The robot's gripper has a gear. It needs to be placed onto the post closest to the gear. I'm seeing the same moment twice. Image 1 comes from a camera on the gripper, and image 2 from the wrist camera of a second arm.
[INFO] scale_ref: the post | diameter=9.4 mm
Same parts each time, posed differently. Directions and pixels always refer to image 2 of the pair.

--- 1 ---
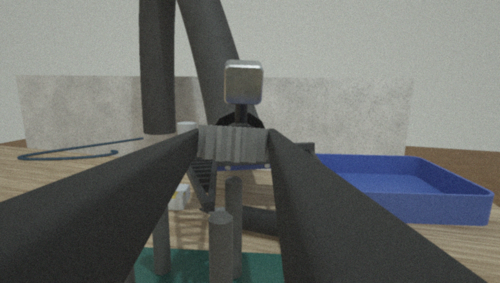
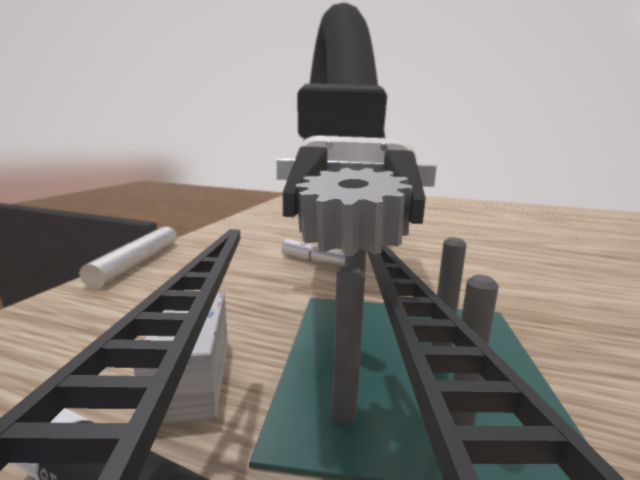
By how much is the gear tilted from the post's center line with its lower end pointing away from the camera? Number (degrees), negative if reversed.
+9
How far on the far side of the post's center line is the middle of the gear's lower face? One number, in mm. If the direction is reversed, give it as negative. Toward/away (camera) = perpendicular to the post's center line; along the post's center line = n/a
+4.4
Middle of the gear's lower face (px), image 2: (353,229)
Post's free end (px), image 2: (351,269)

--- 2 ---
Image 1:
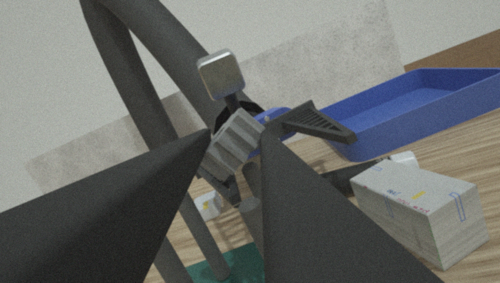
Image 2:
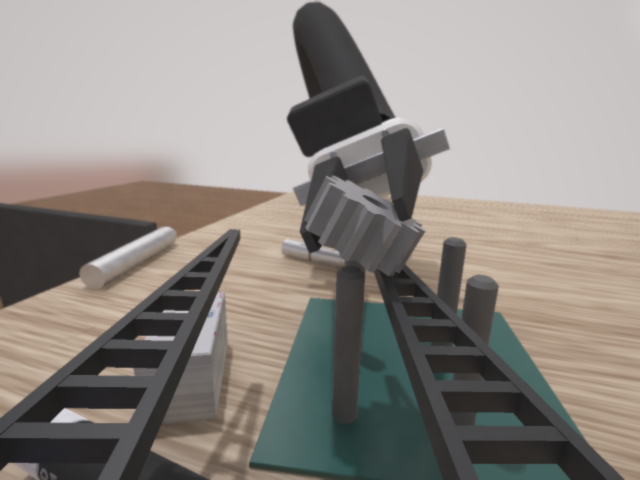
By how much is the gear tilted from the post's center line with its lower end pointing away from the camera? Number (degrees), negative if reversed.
0
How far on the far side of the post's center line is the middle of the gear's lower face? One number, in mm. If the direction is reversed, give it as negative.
+3.3
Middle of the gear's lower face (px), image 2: (352,243)
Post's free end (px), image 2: (351,269)

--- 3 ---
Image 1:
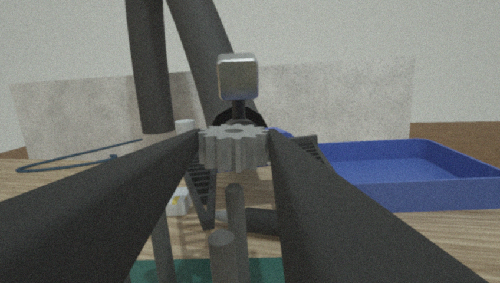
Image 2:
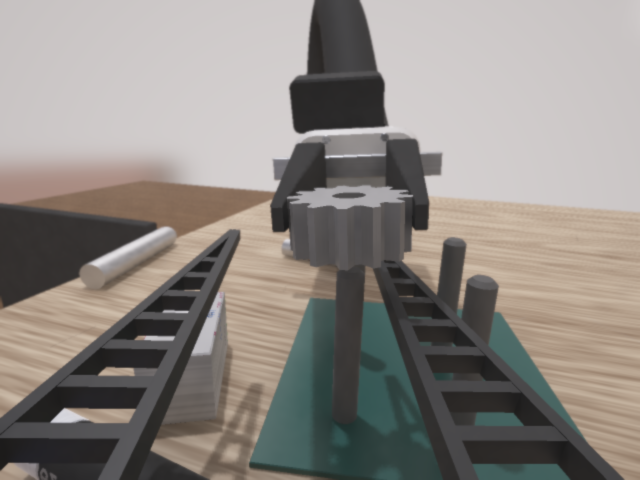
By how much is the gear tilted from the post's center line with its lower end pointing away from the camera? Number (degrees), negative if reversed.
0
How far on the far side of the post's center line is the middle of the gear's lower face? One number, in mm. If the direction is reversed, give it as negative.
-8.2
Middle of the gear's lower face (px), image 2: (350,247)
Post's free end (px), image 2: (351,269)

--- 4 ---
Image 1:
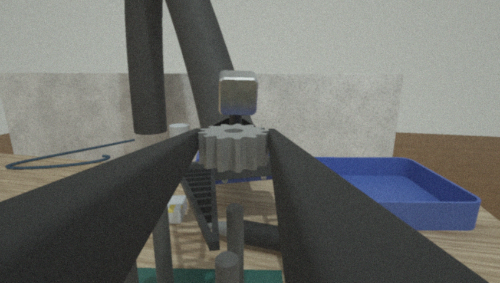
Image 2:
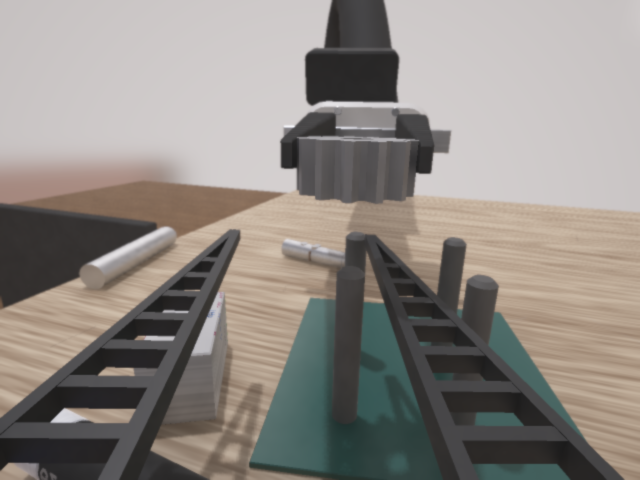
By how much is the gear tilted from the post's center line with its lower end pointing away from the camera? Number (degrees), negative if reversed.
0
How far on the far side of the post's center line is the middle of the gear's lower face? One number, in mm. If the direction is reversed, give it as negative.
0.0
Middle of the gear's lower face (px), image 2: (354,191)
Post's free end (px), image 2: (351,269)

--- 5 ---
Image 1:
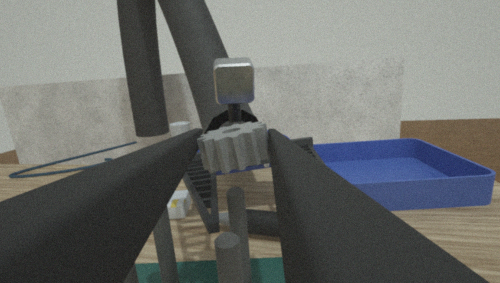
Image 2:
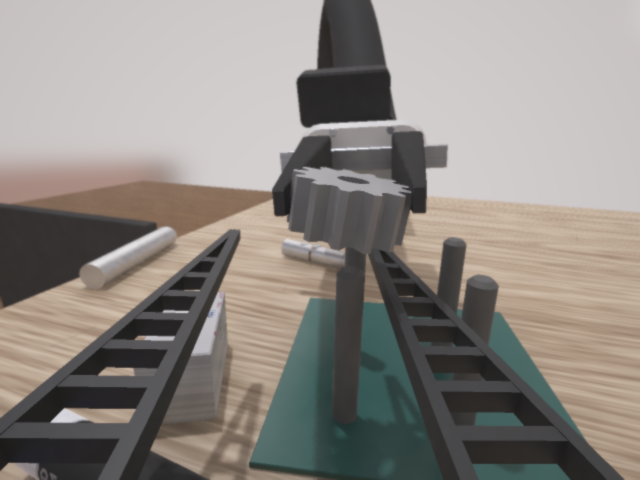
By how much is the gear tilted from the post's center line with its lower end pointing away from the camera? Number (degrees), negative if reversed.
+2
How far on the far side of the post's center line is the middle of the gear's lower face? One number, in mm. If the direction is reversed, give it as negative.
-4.1
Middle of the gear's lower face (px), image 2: (344,230)
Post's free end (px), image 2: (351,269)

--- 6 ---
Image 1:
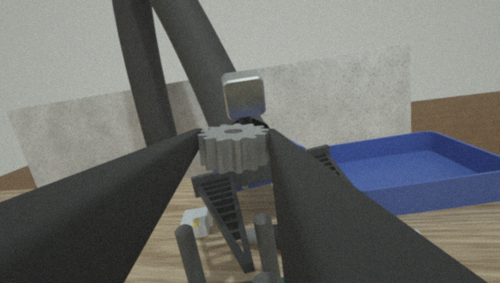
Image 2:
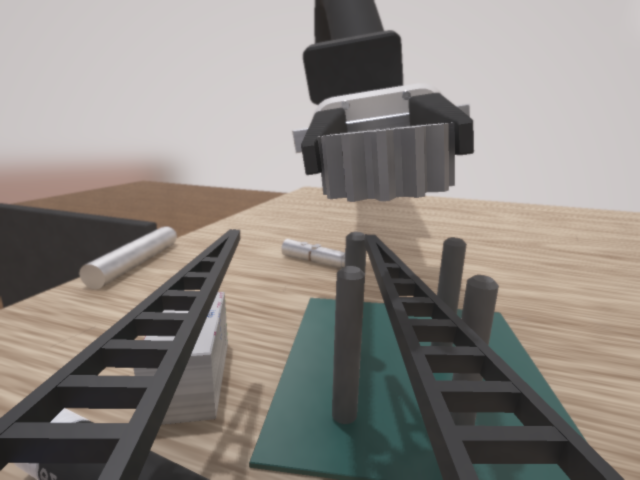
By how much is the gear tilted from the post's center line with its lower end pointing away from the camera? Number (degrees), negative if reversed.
0
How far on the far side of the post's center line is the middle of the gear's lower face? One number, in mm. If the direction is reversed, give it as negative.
-9.6
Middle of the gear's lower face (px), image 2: (387,188)
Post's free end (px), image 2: (351,269)
